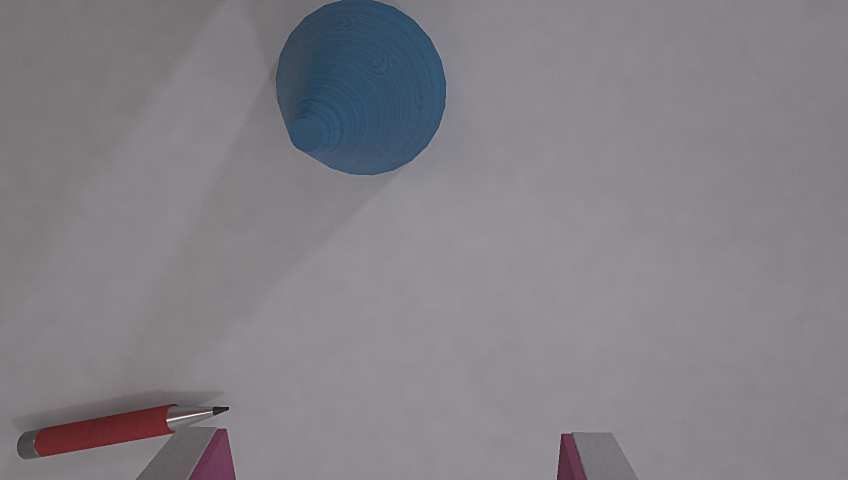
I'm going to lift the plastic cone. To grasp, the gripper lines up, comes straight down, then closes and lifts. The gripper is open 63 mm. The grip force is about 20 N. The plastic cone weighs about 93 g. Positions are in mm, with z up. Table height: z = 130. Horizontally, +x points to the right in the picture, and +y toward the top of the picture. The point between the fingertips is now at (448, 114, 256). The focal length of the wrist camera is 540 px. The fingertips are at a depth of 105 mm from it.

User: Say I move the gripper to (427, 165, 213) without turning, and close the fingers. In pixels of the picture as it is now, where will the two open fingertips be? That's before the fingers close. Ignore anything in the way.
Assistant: (182, 152) and (449, 151)

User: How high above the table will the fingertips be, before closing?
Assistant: 83 mm

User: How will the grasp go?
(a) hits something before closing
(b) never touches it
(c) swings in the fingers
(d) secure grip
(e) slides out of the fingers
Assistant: d
